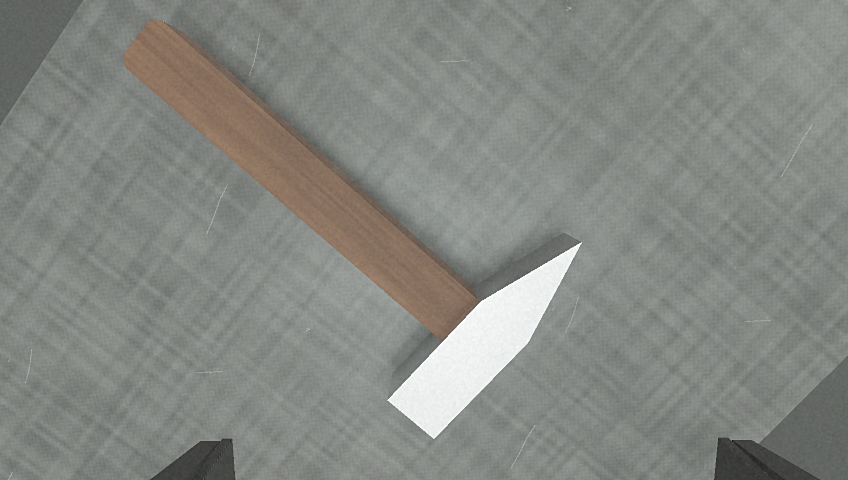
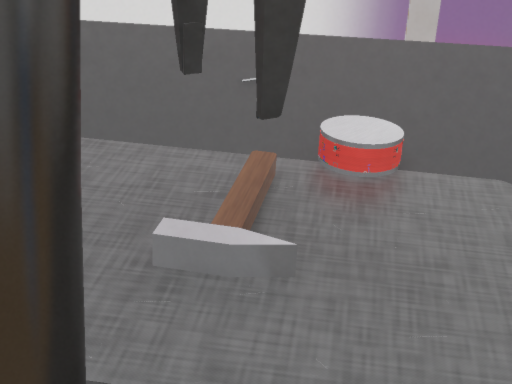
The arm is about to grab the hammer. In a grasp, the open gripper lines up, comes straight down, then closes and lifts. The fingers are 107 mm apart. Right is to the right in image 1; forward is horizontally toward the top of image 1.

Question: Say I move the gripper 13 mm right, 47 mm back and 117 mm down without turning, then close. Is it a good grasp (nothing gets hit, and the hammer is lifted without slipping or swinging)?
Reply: No.

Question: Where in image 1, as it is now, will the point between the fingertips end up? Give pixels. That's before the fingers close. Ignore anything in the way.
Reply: (476, 408)
